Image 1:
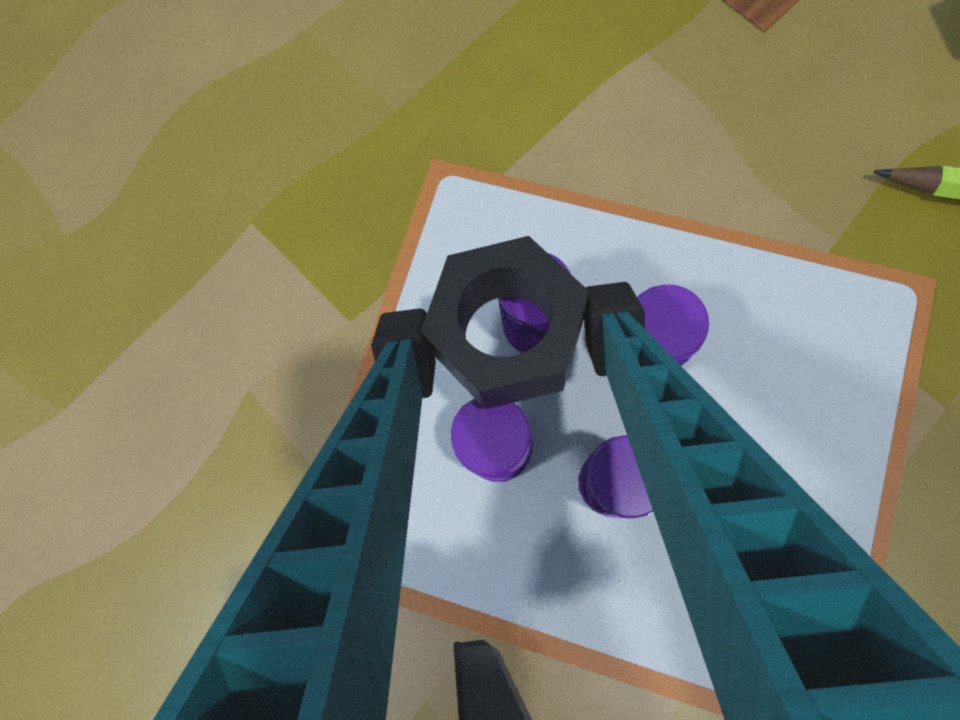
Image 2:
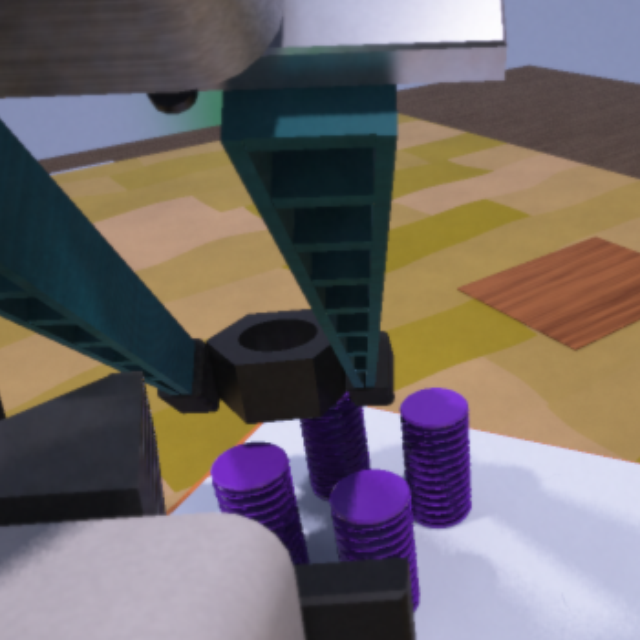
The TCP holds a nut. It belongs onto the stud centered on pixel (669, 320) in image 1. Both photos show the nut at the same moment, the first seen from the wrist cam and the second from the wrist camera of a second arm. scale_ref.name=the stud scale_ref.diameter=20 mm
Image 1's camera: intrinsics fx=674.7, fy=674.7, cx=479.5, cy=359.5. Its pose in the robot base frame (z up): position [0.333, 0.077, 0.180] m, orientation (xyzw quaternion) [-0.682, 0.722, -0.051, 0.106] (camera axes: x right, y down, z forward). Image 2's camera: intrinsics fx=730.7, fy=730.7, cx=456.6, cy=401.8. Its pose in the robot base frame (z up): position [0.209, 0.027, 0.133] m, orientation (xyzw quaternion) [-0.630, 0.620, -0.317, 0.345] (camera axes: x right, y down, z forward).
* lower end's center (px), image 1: (508, 336)
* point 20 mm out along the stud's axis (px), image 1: (687, 295)
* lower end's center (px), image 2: (287, 391)
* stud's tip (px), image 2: (433, 405)
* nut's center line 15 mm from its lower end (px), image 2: (279, 341)
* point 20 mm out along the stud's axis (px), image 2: (430, 343)
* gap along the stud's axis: 7.1 mm
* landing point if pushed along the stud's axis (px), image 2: (291, 412)
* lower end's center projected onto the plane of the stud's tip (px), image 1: (509, 343)
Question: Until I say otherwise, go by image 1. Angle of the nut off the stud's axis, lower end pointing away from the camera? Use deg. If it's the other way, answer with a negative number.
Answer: -4
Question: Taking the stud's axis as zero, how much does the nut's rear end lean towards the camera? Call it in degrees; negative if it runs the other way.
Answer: -4
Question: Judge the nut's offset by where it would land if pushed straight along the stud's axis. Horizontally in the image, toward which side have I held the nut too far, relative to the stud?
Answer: The left.
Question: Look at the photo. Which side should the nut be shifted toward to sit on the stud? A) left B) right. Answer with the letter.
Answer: B
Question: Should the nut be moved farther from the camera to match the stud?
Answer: Yes
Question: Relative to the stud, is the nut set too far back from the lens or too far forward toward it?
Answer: Too far forward toward the lens, 16.6 mm.
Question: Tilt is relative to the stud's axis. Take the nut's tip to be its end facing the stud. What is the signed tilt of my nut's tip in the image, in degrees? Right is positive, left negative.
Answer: 2°
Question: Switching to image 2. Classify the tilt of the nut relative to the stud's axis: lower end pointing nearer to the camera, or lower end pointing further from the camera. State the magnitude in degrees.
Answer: nearer, 4°
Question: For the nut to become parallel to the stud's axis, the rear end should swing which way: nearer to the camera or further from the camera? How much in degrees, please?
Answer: nearer, 4°
